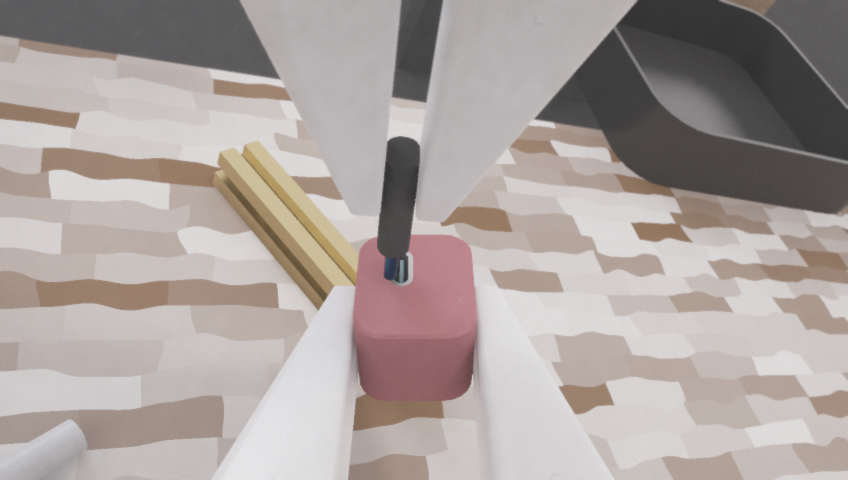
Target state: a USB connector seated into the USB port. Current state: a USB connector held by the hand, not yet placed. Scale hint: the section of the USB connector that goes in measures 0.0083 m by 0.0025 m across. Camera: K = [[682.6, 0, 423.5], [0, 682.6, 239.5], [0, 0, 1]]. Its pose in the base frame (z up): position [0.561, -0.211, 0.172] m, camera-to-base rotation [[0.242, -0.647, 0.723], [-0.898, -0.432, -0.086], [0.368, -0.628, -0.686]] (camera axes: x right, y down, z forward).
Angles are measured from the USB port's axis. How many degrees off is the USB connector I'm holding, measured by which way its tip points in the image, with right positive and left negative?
-6°
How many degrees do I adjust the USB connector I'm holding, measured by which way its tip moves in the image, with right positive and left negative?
6°
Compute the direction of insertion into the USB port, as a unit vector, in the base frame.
[0.00, -0.38, -0.93]
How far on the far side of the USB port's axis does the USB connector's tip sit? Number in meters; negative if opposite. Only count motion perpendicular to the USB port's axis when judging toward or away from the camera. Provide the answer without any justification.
-0.001
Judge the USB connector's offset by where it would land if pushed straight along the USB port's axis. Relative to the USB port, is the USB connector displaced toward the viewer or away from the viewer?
Toward the viewer
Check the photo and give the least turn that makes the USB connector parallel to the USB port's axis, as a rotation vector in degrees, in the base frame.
[-6, -1, 1]
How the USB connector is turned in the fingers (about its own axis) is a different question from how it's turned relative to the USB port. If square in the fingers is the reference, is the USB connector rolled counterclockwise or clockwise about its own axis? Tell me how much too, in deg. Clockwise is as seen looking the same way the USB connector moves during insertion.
0 degrees
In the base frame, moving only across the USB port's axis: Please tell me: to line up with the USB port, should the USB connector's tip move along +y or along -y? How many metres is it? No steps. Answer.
-y, 0.002 m
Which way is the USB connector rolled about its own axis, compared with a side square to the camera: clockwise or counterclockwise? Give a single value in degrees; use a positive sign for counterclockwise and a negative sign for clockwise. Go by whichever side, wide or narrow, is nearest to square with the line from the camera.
3
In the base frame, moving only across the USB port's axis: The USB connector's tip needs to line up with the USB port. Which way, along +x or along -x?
+x
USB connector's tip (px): (390, 266)
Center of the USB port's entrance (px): (401, 268)
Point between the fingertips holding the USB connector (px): (399, 186)
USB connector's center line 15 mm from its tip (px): (396, 209)
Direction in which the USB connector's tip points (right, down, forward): [-0.11, 0.74, 0.66]
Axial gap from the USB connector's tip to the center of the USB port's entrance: 0.002 m
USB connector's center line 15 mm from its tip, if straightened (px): (387, 209)
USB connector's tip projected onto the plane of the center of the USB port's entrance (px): (390, 273)
